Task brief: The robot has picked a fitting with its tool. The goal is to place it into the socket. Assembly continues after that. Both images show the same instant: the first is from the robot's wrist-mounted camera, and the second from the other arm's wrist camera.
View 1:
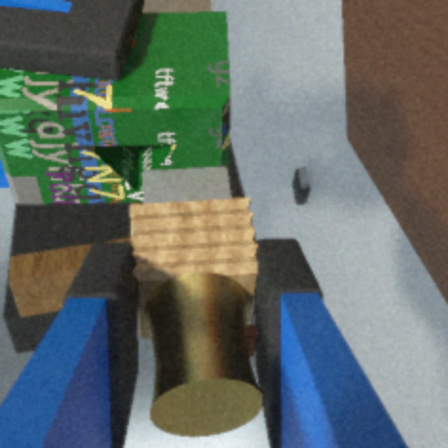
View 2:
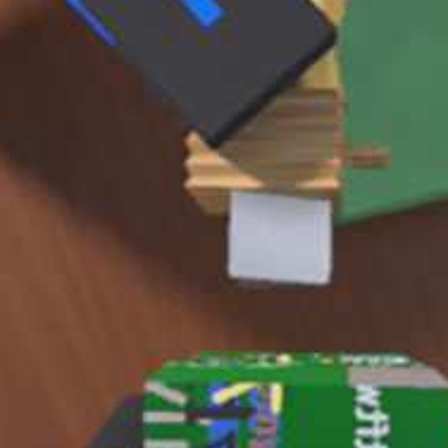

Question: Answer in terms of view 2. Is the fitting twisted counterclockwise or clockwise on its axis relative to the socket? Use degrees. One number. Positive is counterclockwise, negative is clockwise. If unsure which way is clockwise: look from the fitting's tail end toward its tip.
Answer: -3
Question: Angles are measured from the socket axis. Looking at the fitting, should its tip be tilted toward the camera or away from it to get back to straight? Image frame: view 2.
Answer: away
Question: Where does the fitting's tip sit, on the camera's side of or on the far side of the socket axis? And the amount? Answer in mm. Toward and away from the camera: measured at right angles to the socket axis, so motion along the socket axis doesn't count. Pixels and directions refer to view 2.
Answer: far side, 11 mm
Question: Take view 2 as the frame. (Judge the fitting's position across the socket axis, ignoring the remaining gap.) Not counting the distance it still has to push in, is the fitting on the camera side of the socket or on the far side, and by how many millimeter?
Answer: On the far side, 11 mm.
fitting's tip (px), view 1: x=183, y=182
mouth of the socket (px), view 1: x=133, y=161
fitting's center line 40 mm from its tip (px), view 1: x=203, y=376
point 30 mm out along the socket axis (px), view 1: x=127, y=287
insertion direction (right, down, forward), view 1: [-0.03, -0.77, 0.64]
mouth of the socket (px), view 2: x=309, y=358
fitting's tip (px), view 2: x=267, y=282
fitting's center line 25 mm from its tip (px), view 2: x=270, y=122
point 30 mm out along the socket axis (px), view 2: x=313, y=146
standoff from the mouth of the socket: 11 mm
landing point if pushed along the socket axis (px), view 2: x=265, y=354
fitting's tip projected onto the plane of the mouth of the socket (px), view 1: x=183, y=140
